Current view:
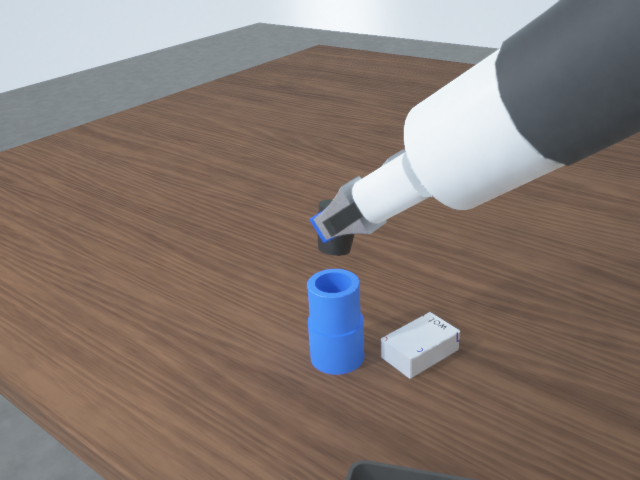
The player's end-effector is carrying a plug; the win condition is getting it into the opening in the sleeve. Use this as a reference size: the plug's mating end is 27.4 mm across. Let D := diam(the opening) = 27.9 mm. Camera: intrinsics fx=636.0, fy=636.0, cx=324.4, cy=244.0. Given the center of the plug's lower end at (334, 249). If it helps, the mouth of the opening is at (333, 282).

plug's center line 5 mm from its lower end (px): (334, 243)
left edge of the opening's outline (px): (314, 283)
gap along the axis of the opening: 29.1 mm
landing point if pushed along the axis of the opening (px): (335, 283)

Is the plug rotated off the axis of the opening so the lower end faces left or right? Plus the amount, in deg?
left, 9 degrees

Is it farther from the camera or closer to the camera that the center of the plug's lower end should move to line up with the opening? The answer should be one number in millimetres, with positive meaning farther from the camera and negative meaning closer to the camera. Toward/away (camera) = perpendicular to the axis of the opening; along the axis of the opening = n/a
1.5

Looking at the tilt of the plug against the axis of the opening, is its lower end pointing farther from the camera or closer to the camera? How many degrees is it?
closer, 10 degrees
